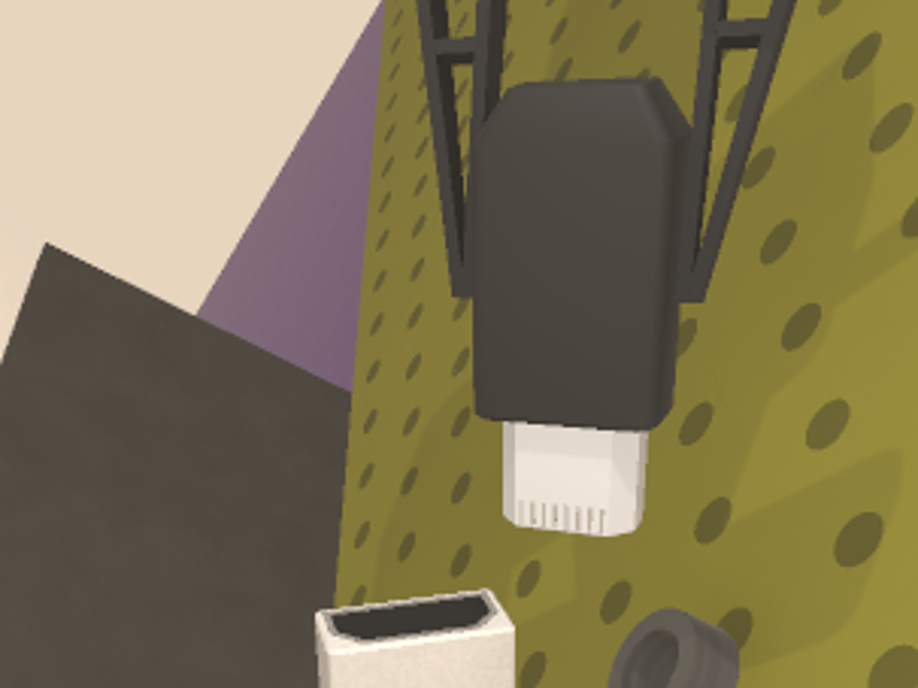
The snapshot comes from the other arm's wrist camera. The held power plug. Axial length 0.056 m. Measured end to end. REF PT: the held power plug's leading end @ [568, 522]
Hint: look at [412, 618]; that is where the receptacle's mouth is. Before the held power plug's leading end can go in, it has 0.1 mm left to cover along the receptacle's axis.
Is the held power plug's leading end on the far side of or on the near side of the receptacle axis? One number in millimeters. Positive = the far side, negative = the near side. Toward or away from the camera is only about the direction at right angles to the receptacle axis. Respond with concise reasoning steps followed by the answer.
Tip at [568, 522], receptacle at [412, 618]
Gap along the axis ≈ 0.1 mm
Pushed straight in, it lands at [568, 523]
Its miss has a component of 93.7 px to the far side
Scale that way ≈ 3.26 px/mm
Offset = 93.7 / 3.26 = 28.7 mm
Answer: +28.7

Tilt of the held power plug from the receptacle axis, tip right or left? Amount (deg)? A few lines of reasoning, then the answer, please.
Tip at [568, 522]
50 mm back along its center line: [581, 134]
If it were straight, that would be at [581, 134]
The difference has a component of 0.0 px right
At about 8.61 px/mm, that's 0.0 / 8.61 = 0.0 mm
Its back end leans asin(0.0 / 50) = 0° that way
Answer: 0°

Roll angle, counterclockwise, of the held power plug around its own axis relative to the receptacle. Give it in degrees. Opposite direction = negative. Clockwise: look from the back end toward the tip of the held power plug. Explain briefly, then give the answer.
Across its tip, its midline runs from [504, 514] to [635, 530]
Matched to the receptacle, that would run from [502, 530] to [633, 514]
So it's rolled about 36° clockwise
Answer: -36

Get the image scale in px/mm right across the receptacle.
8.2

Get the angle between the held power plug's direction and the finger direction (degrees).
16

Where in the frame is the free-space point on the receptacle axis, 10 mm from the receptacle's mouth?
[410, 543]

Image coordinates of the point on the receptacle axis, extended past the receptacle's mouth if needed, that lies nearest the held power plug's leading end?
[412, 617]
